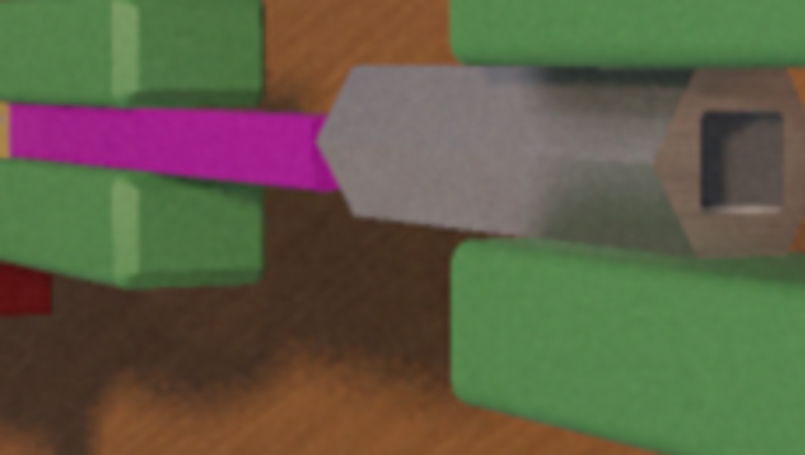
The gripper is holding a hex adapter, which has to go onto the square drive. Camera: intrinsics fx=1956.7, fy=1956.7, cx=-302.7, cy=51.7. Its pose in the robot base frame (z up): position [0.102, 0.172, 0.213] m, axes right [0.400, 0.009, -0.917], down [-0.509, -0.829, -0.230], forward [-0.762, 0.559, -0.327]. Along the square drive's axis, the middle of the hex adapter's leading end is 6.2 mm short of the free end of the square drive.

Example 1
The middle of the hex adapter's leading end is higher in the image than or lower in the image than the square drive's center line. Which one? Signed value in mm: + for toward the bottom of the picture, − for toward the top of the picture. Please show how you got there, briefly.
Leading end at (389, 139), square drive at (344, 152)
Gap along the axis ≈ 6.2 mm
Pushed straight on, it lands at (345, 136)
Its miss has a component of 16.1 px toward the top of the picture
Scale that way ≈ 11.53 px/mm
Offset = 16.1 / 11.53 = 1.4 mm
Answer: -1.4
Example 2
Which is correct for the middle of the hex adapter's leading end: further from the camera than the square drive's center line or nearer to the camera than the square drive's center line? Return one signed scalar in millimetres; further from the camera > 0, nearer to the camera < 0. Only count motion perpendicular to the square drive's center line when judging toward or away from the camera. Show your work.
Leading end at (389, 139), square drive at (344, 152)
Gap along the axis ≈ 6.2 mm
Pushed straight on, it lands at (345, 136)
Its miss has a component of 0.0 px further from the camera
Scale that way ≈ 10.0 px/mm
Offset = 0.0 / 10.0 = 0.0 mm
Answer: 0.0
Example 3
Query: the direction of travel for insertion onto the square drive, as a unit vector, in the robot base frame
[-0.85, 0.53, -0.06]
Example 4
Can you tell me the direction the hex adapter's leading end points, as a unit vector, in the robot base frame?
[-0.85, 0.53, -0.06]
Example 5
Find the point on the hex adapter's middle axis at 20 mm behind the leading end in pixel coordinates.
(556, 150)
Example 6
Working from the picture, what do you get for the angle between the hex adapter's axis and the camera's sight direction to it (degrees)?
36°
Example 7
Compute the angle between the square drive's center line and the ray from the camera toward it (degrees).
35°
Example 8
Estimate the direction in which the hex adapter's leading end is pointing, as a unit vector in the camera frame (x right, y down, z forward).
[-0.28, 0.00, 0.96]
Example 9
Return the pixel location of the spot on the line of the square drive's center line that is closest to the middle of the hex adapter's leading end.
(388, 156)
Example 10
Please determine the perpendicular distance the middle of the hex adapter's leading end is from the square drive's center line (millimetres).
1.4 mm
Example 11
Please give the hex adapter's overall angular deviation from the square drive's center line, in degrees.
0°
